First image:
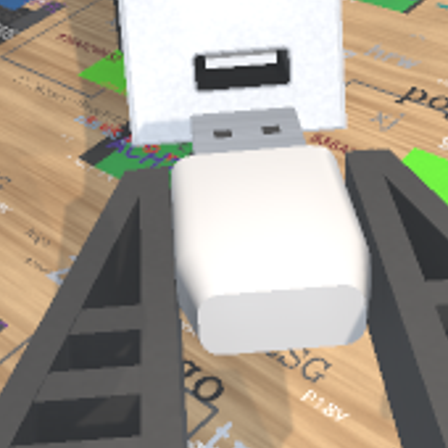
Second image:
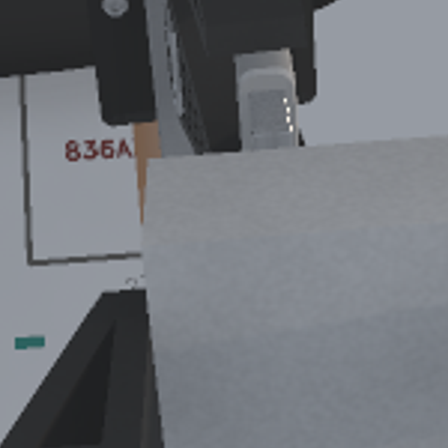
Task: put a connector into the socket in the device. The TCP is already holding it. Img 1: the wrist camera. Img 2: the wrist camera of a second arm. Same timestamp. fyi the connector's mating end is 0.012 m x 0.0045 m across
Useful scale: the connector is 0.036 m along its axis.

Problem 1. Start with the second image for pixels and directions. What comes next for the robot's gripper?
Move the connector 2 mm left and 2 mm closer to the camera. Then push it straight in.
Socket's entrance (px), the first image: (242, 69)
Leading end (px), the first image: (243, 127)
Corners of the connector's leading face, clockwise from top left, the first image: (190, 114), (294, 105), (296, 141), (193, 149)
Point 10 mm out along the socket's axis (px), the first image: (249, 100)
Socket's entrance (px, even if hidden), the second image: (268, 272)
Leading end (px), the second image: (275, 181)
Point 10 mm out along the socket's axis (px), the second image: (263, 220)
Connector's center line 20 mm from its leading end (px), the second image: (266, 106)
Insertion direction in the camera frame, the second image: [0.03, 0.36, -0.93]
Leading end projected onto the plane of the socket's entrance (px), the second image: (288, 285)
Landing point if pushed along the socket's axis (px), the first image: (229, 57)
